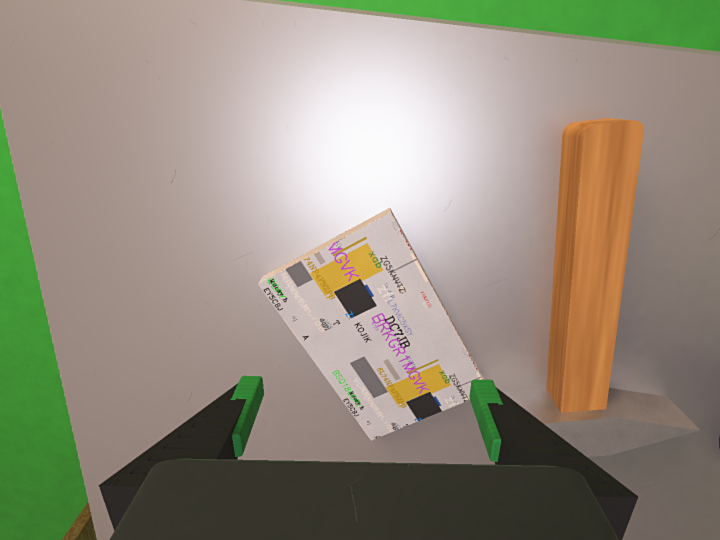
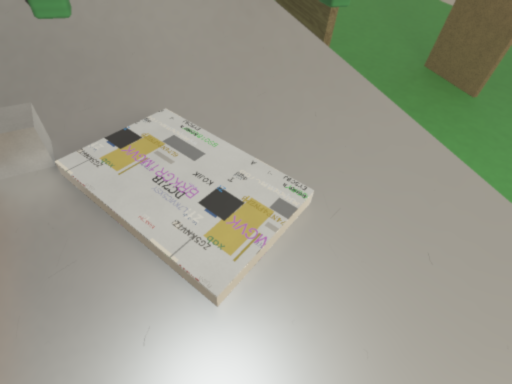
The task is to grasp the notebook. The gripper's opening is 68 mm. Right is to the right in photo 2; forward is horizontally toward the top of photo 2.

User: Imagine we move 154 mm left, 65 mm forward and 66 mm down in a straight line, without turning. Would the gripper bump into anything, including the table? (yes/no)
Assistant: no
